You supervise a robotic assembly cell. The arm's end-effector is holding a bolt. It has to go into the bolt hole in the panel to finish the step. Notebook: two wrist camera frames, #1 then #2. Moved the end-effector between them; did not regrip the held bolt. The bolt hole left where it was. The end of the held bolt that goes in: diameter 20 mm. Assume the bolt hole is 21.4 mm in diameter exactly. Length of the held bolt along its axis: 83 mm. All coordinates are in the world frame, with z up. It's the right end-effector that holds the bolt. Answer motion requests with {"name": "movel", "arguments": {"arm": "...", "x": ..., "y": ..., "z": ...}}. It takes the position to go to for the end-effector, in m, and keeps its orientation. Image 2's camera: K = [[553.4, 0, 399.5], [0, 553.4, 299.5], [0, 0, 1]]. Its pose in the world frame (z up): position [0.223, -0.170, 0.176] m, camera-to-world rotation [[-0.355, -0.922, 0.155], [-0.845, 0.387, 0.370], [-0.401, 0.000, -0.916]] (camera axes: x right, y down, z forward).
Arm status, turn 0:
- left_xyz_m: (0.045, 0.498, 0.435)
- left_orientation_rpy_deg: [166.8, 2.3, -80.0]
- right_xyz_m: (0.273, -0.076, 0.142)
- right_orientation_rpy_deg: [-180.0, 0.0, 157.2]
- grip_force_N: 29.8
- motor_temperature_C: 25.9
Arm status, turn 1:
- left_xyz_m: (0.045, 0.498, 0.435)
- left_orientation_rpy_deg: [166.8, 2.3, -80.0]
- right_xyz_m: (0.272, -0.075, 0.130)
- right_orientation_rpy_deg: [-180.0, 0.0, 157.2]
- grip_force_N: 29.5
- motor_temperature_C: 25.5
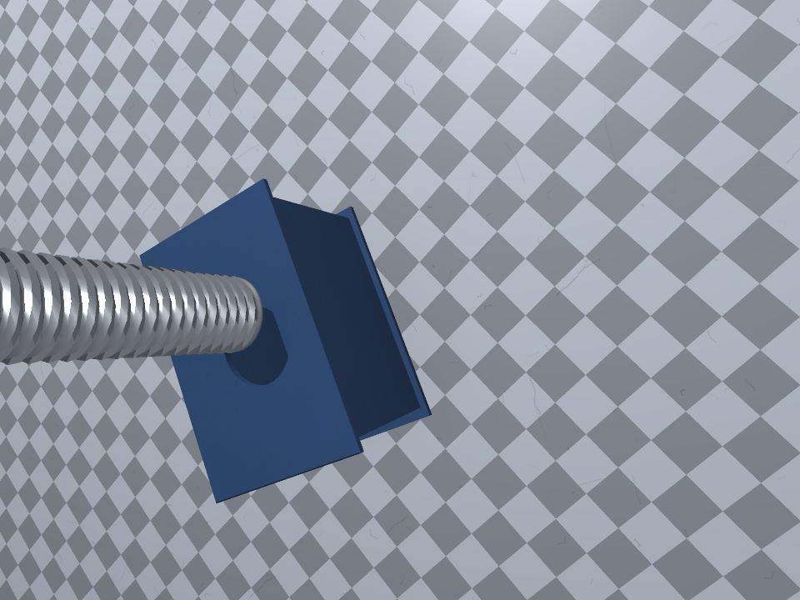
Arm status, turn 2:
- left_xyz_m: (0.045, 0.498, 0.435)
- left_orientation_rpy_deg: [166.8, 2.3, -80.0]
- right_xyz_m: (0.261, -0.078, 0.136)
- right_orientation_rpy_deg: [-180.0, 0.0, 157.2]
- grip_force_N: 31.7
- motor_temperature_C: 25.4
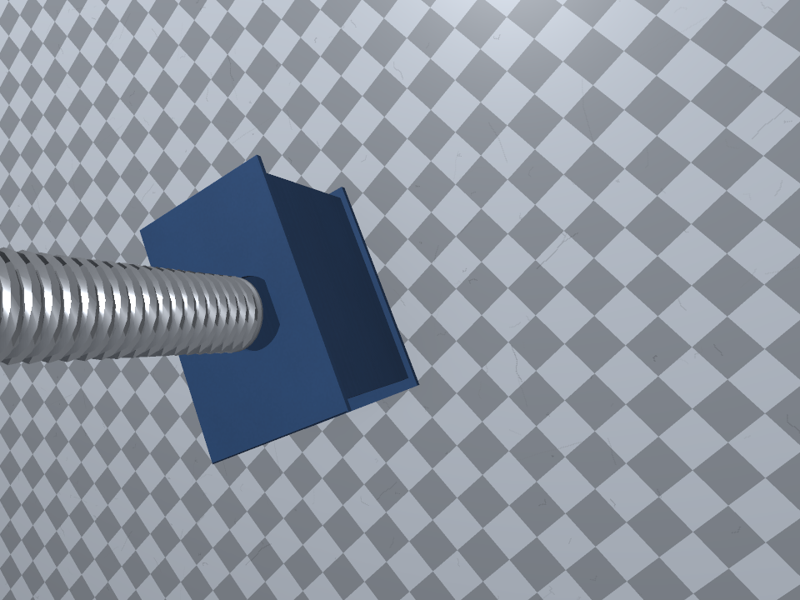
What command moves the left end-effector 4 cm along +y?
{"name": "movel", "arguments": {"arm": "left", "x": 0.045, "y": 0.538, "z": 0.435}}
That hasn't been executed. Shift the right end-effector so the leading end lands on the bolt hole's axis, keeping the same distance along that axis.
{"name": "movel", "arguments": {"arm": "right", "x": 0.263, "y": -0.073, "z": 0.136}}
